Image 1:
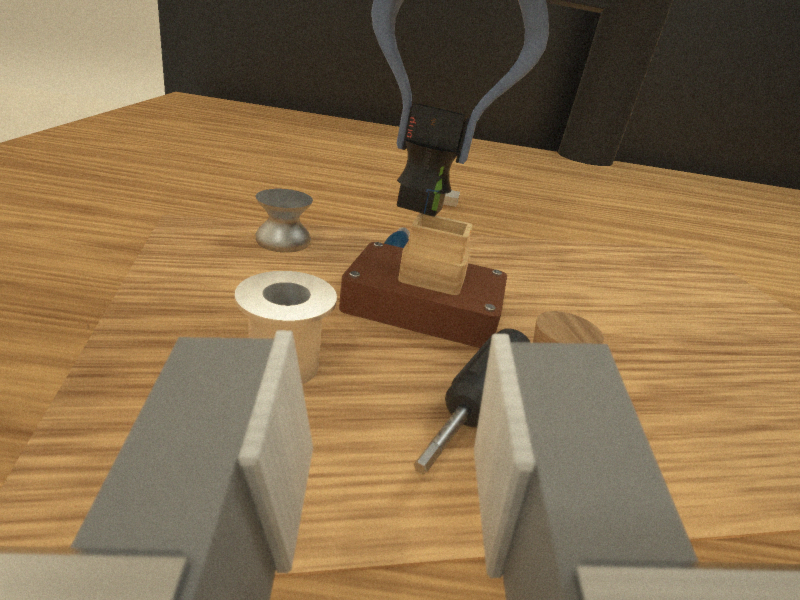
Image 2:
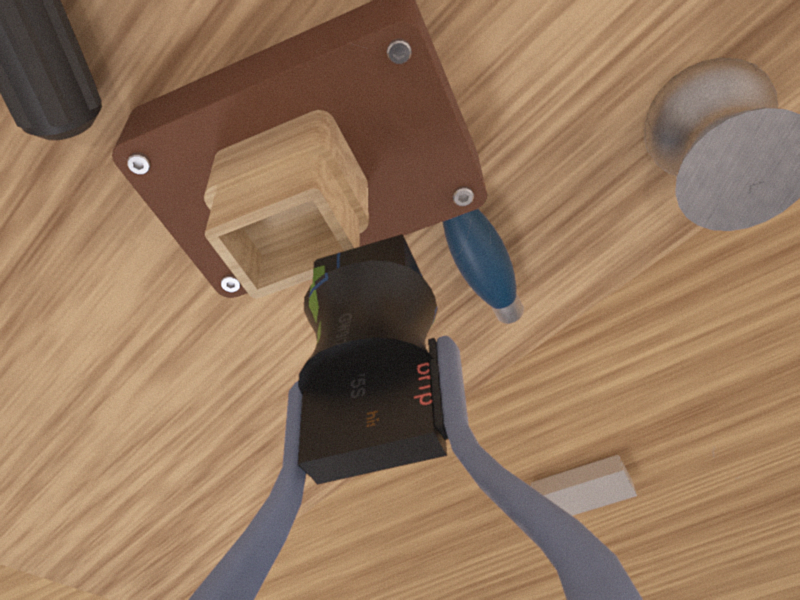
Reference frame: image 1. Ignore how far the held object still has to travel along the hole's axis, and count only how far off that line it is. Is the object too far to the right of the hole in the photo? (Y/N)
N
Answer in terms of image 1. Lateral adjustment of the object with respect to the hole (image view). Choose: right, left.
Right
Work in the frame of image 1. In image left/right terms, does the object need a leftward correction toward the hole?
No
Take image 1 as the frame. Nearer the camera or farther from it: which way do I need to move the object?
Nearer the camera.
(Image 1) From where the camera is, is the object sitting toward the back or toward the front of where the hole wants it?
back
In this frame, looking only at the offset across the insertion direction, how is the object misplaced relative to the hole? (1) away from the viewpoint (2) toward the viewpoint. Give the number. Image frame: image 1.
1
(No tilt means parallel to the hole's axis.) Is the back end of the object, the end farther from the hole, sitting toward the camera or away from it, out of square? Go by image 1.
Away from it
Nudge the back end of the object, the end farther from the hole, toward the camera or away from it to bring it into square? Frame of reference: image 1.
Toward the camera
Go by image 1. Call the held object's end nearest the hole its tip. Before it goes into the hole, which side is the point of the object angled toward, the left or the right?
It's angled toward the left.
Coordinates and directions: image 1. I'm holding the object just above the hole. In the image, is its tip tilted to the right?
No
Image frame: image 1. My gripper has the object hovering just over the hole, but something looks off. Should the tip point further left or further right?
Further right.
